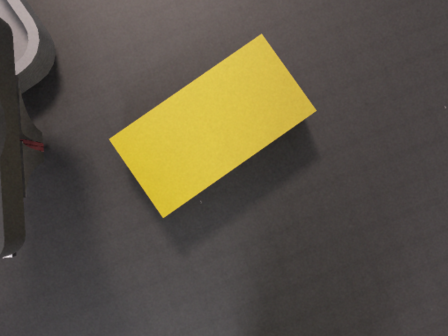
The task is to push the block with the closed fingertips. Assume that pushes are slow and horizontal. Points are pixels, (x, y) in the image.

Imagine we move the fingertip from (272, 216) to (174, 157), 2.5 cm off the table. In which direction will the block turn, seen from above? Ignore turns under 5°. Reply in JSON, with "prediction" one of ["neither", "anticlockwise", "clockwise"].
{"prediction": "clockwise"}
